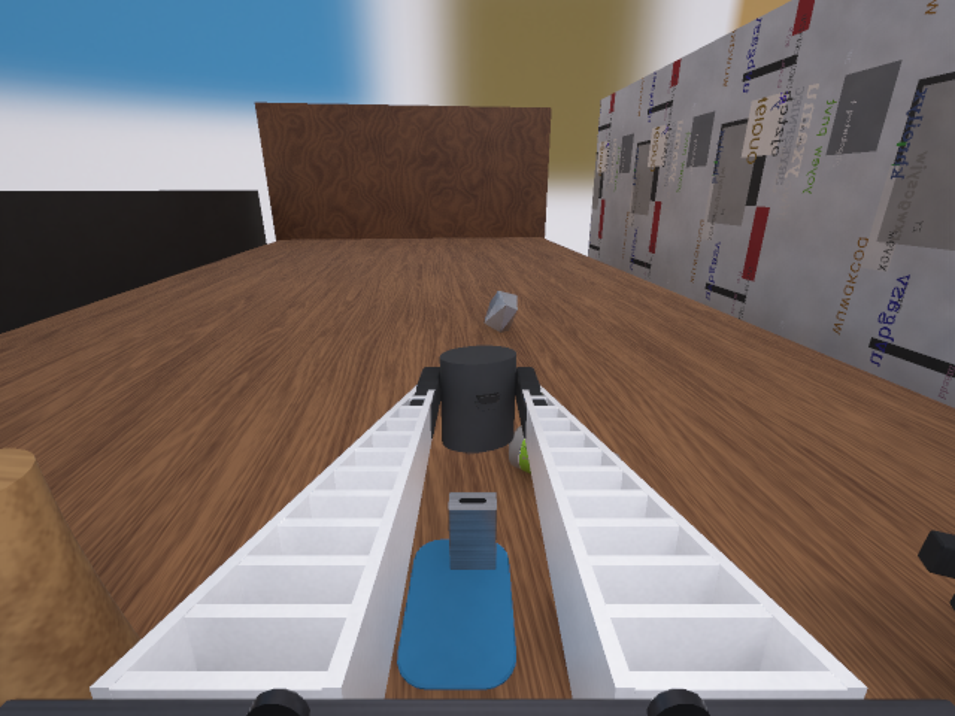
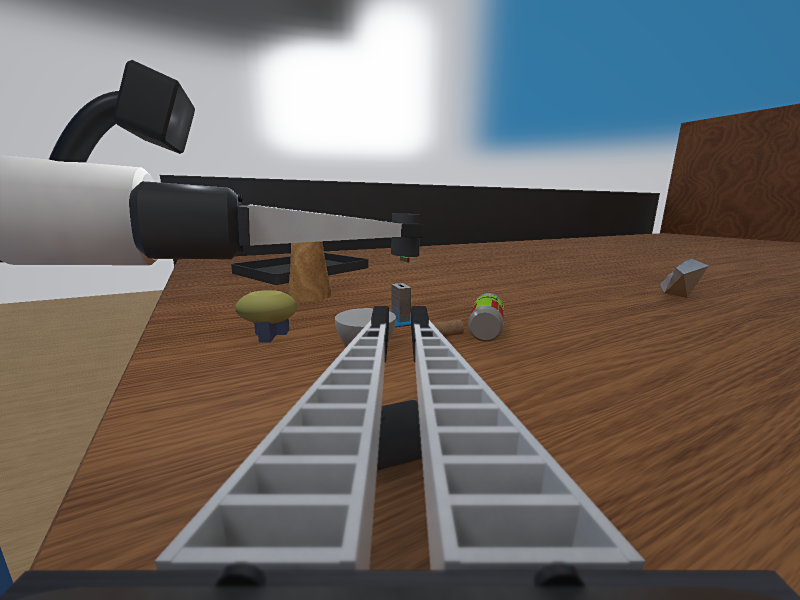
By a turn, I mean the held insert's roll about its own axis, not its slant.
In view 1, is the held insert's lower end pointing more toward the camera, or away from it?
Away
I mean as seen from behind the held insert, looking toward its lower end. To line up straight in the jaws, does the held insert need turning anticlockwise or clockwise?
Clockwise
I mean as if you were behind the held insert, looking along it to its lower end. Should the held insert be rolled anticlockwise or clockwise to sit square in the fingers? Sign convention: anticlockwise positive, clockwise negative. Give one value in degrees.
-18
